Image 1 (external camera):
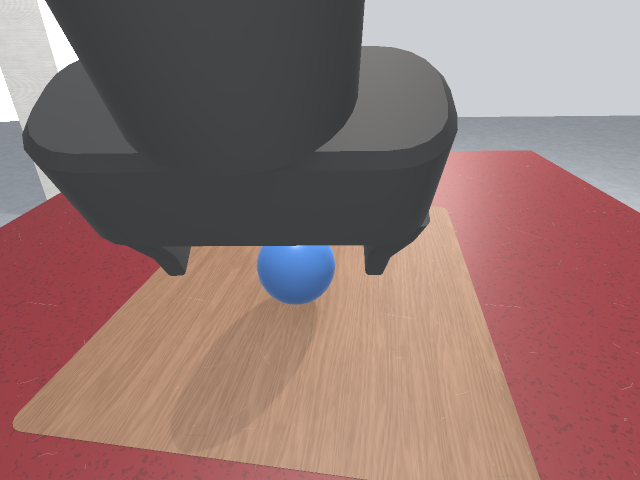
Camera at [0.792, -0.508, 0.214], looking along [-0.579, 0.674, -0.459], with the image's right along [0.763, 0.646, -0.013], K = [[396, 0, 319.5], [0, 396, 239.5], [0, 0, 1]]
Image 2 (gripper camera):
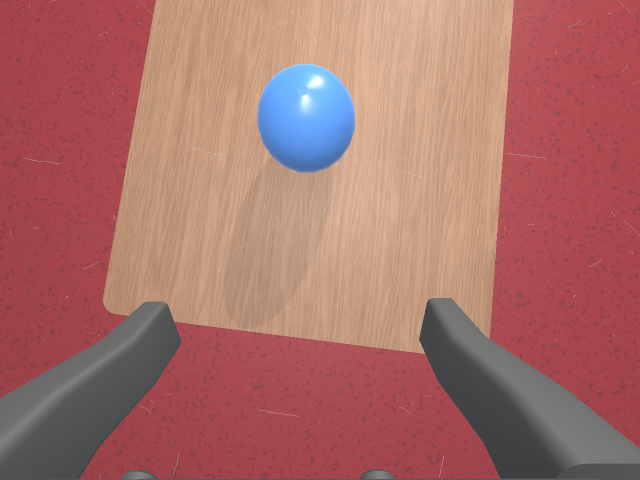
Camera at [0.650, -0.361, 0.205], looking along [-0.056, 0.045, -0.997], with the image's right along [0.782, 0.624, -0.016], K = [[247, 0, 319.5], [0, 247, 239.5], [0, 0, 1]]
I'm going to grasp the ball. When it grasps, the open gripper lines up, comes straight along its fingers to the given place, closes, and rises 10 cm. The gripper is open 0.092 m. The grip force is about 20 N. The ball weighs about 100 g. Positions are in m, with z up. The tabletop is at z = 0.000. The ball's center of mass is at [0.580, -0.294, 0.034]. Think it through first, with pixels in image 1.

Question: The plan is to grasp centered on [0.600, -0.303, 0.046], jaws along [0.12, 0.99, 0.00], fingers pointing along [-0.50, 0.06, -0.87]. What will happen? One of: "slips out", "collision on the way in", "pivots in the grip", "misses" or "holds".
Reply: Open fingertips: [259, 287] and [344, 247]
Their height above the table: 0.046 m
Way in: clear.
The fingers overlap it by 0.014 m from their tips.
They meet a corner or a slope.
That's too steep for friction to hold.
Answer: slips out
